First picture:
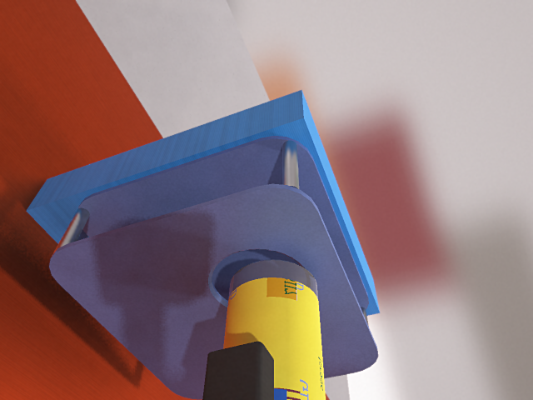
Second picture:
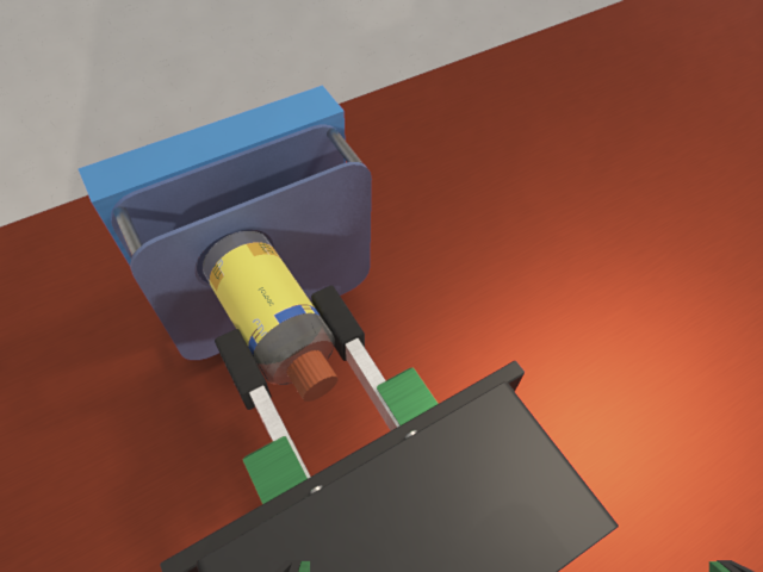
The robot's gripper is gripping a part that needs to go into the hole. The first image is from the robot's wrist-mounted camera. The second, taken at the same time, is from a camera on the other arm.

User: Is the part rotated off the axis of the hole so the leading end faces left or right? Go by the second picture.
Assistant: left
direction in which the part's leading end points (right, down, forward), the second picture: [-0.55, -0.71, 0.43]
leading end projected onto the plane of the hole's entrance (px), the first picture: (273, 281)
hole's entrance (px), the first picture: (259, 284)
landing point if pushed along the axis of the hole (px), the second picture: (233, 252)
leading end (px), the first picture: (273, 283)
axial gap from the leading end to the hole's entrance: 1 mm
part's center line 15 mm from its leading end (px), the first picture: (273, 322)
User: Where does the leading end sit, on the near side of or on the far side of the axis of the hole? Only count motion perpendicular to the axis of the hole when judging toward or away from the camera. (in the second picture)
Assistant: near side
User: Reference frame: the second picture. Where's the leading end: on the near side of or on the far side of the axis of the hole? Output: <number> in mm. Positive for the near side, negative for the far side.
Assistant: +5
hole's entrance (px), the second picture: (235, 260)
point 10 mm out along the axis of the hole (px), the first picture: (258, 308)
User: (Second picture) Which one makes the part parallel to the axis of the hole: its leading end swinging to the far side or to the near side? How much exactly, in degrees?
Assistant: 1° to the far side
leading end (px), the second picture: (234, 254)
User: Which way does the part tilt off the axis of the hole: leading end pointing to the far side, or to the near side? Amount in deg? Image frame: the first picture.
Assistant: 3° to the near side
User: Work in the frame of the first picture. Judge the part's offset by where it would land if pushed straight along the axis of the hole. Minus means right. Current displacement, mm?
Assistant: -5 mm
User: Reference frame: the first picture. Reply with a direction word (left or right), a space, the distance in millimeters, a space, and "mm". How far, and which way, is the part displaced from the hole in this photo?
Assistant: right 5 mm
